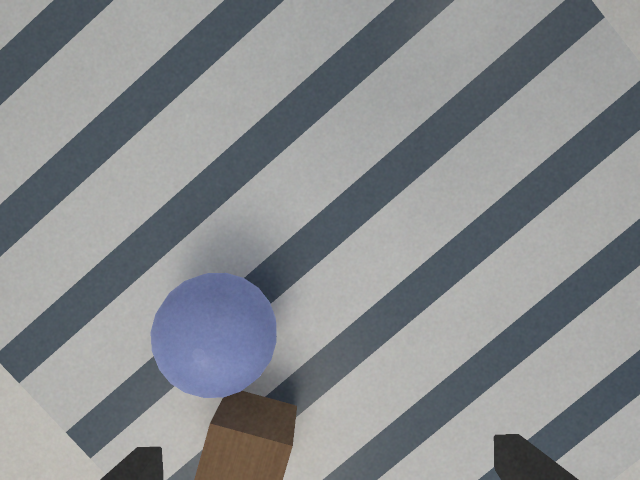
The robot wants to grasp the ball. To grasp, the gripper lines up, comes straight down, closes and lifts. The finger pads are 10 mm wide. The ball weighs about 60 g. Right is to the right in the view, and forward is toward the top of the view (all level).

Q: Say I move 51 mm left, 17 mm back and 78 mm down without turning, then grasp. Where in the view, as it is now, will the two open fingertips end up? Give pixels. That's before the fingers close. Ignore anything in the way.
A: (113, 394) and (306, 387)

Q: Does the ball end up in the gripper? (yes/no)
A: no

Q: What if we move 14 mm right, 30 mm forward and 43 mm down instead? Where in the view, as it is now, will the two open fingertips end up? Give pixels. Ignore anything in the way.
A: (243, 311) and (484, 302)

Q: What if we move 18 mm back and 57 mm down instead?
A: (216, 420) and (433, 413)

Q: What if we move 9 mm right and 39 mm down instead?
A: (228, 396) and (474, 388)

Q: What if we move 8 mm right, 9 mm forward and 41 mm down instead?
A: (227, 370) and (470, 361)

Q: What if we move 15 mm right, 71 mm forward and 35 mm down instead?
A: (240, 195) and (502, 186)
